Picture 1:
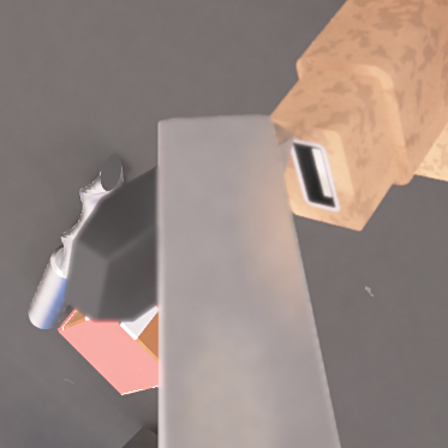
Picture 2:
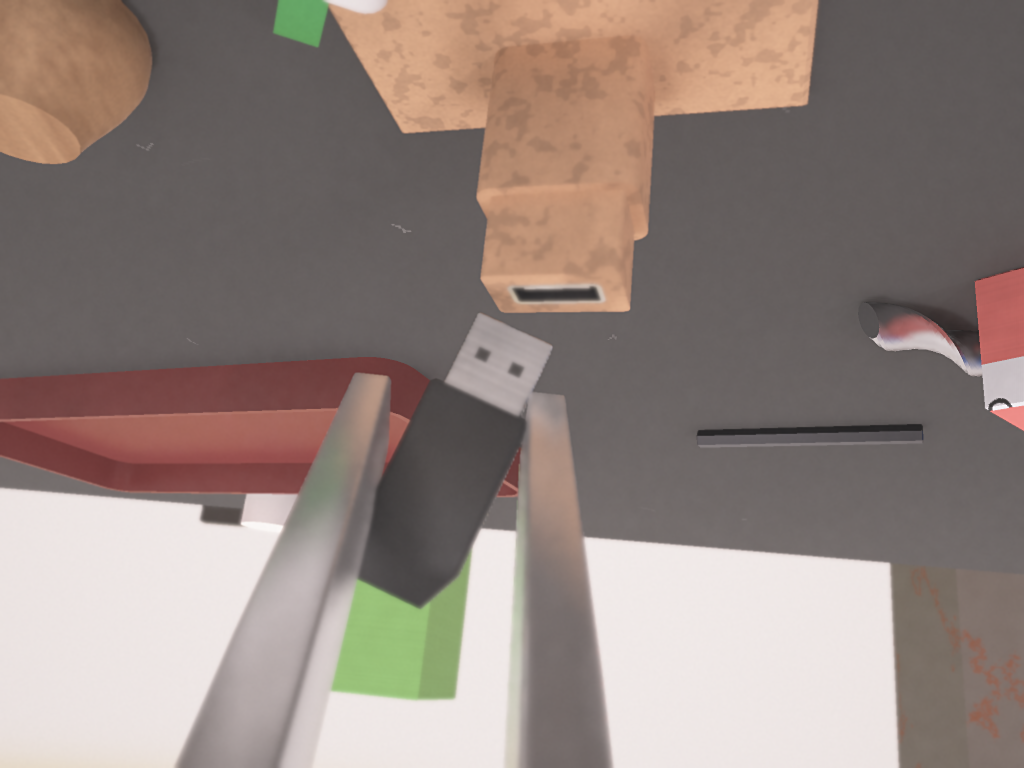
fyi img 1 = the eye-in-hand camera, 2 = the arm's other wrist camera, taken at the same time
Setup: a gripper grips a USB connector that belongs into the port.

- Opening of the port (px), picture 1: (314, 175)
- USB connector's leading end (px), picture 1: (274, 160)
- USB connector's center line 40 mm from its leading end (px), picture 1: (92, 276)
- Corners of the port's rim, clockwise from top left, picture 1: (292, 141), (321, 147), (336, 208), (308, 201)
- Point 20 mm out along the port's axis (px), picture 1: (247, 267)
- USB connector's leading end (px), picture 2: (515, 332)
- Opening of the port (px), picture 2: (556, 294)
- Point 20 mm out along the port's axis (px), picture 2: (544, 425)
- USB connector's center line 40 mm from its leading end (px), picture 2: (393, 584)
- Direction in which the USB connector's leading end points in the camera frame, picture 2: [0.42, -0.88, 0.21]
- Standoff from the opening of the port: 5 mm
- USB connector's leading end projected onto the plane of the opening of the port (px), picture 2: (518, 302)
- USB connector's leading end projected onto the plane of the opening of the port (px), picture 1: (290, 140)

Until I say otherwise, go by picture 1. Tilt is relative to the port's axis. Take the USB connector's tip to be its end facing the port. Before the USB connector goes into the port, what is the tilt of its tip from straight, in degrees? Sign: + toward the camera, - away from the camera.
-16°

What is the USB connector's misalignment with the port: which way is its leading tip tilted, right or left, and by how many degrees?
Right, 12 degrees

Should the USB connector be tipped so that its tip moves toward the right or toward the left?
Its tip should move toward the left.

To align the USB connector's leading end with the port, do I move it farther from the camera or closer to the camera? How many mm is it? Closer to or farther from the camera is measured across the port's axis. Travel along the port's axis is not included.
Farther, 3 mm

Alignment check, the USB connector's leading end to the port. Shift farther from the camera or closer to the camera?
Farther

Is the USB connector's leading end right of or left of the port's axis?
Left

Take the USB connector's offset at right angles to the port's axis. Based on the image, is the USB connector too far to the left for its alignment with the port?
Yes

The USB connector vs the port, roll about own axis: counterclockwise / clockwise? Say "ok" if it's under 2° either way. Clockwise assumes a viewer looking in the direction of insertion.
Clockwise

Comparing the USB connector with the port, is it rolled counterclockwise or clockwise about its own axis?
Clockwise

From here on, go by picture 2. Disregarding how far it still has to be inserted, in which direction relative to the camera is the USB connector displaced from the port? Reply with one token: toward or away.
away

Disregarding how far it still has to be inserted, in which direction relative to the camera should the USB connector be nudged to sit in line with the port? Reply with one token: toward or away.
toward

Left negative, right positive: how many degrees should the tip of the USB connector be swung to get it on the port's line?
-19°

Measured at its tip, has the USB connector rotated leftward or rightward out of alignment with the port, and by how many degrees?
Rightward, 19°
